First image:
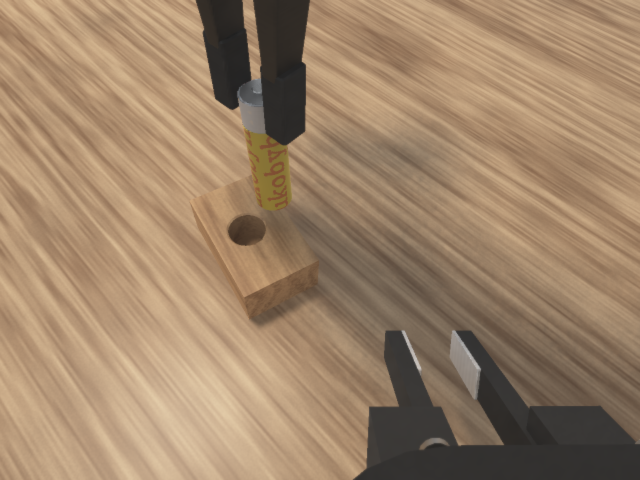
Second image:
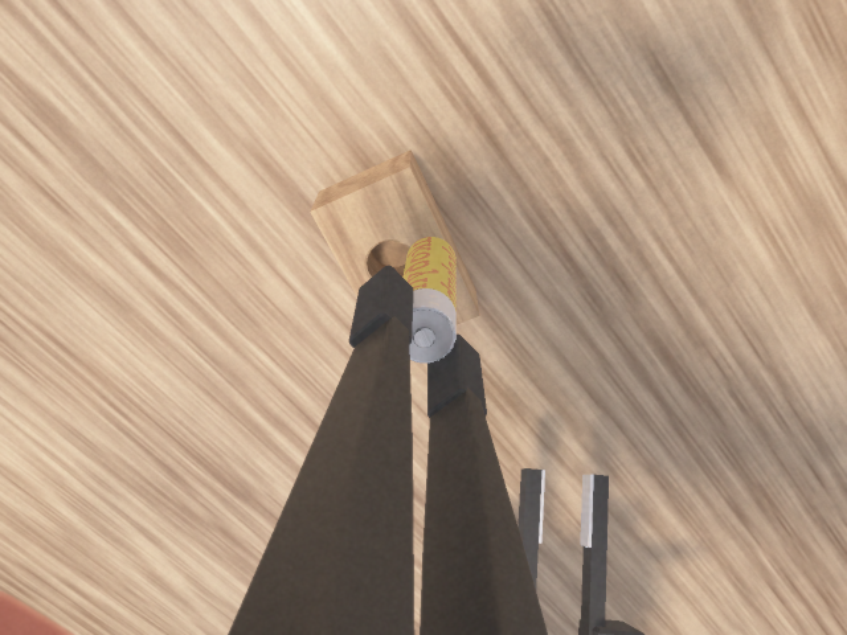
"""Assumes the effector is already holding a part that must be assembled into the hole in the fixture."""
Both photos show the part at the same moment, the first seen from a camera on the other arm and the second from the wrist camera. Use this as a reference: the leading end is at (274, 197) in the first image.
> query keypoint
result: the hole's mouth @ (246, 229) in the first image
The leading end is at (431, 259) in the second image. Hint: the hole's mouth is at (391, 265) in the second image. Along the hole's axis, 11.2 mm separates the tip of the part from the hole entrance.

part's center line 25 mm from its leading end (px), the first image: (267, 150)
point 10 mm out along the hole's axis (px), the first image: (244, 214)
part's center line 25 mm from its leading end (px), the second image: (428, 293)
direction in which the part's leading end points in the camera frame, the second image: [0.04, -0.42, 0.91]
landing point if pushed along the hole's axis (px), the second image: (431, 245)
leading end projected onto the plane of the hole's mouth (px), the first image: (275, 214)
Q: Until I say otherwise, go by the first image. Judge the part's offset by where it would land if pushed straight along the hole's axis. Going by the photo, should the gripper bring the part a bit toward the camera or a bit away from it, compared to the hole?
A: A bit toward the camera, 6 mm.
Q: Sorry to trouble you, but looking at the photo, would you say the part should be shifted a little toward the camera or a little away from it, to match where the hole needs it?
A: toward
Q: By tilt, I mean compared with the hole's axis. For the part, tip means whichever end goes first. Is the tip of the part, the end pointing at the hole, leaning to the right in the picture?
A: Yes
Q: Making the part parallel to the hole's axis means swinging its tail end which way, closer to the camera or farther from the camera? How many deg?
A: 2.9° closer
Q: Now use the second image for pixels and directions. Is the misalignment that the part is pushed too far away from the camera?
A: No
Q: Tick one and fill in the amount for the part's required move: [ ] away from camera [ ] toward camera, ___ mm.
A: Away from camera, 7 mm
